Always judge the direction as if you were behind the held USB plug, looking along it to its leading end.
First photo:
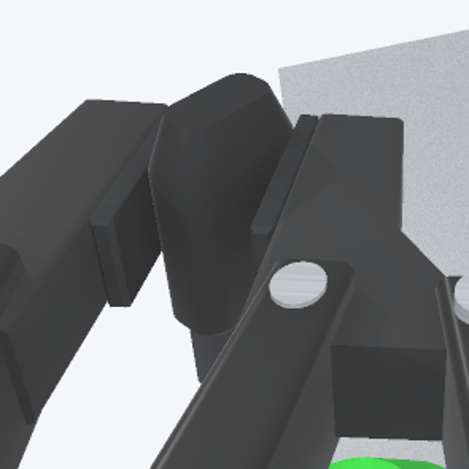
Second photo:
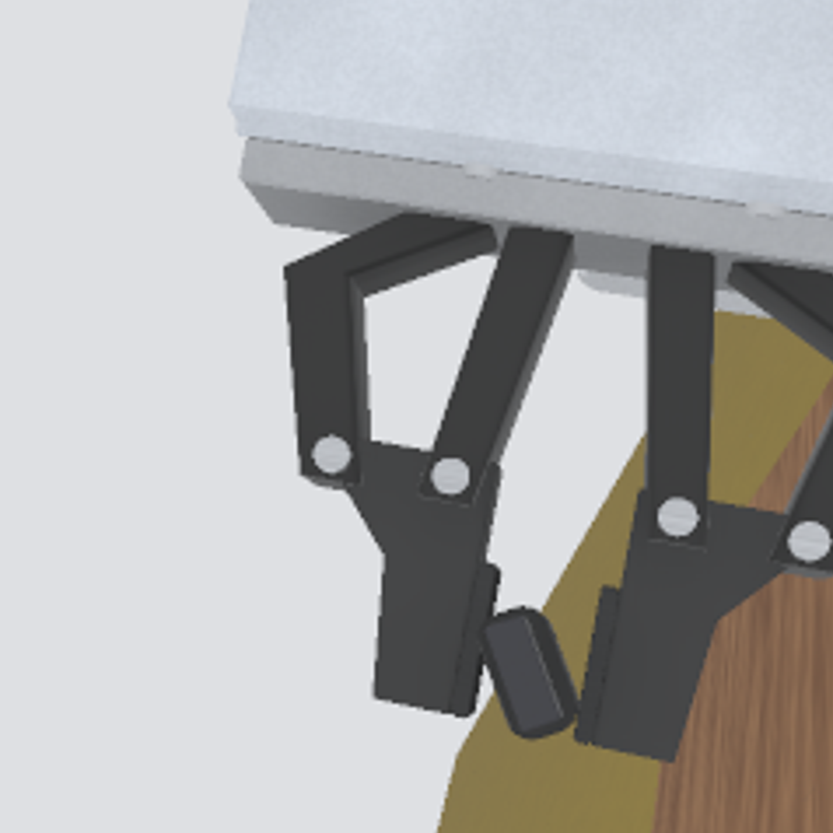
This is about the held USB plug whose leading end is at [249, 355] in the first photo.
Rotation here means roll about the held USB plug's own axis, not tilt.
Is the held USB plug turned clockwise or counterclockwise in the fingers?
Clockwise
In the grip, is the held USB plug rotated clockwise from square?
Yes
